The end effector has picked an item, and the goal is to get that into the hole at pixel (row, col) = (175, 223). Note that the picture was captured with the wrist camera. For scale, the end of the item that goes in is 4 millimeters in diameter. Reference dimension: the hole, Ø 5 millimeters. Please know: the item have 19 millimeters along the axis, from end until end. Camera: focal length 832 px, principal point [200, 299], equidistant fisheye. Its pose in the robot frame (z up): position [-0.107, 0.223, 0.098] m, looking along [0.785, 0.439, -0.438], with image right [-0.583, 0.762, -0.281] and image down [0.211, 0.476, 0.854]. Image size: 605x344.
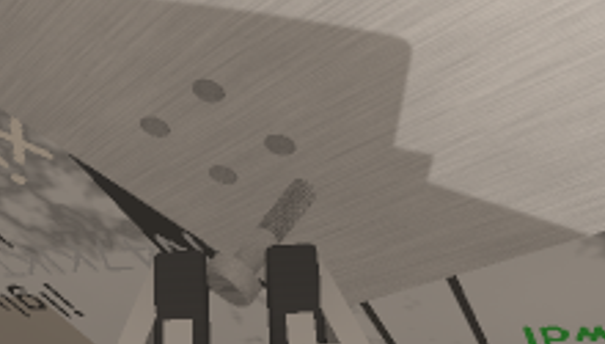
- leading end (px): [305, 188]
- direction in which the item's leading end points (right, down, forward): [0.59, -0.74, 0.33]
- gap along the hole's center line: 11.8 mm
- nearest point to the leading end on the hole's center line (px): [203, 233]
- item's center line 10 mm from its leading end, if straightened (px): [288, 248]
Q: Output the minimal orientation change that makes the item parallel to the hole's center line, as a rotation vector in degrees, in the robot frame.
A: [-14, -14, 0]
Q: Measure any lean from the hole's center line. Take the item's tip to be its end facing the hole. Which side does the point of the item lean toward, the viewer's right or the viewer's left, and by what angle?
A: The viewer's right, 20°
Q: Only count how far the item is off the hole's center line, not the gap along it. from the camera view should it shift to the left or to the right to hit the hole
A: to the left
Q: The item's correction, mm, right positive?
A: -12.4 mm
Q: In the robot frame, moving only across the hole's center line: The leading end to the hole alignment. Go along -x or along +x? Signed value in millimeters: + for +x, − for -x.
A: 23.6
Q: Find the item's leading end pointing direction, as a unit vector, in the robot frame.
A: [-0.24, 0.24, -0.94]
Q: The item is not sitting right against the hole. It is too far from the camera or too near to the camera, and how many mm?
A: Too near to the camera, by 20.0 mm.
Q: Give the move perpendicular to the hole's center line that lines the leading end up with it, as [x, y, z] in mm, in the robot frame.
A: [23.6, -0.4, 0.0]
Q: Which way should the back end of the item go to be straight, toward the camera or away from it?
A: Toward the camera, by 5°.
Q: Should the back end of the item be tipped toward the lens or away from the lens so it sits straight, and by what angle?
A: Toward the lens, 5°
